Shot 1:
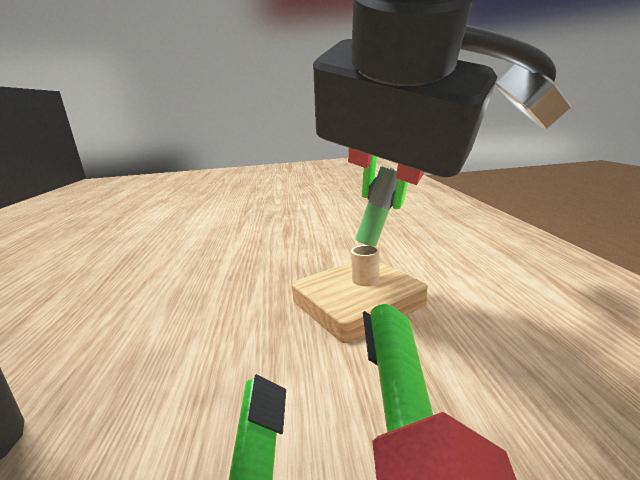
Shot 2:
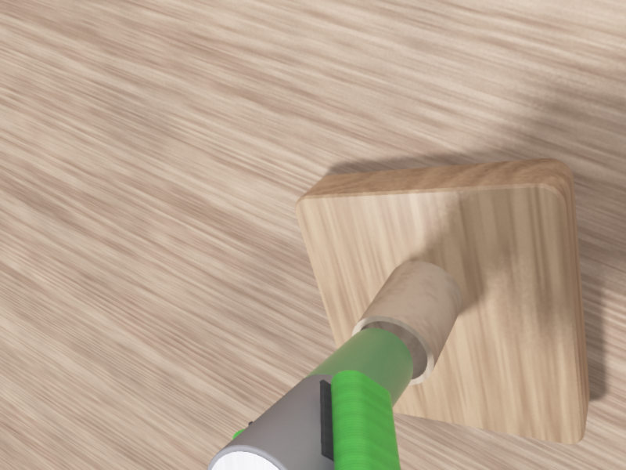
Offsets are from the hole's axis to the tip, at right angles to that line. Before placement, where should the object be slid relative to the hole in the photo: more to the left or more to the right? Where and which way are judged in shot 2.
It should be slid more to the right.
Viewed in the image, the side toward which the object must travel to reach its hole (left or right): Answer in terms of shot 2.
Right
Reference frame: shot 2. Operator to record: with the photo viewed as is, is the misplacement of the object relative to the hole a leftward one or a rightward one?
Leftward
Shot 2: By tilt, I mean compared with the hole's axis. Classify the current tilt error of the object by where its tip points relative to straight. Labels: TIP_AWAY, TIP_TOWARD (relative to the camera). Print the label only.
TIP_AWAY
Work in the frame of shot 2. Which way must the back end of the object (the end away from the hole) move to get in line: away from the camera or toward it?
Away from the camera
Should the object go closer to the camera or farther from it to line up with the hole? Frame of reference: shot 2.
Farther
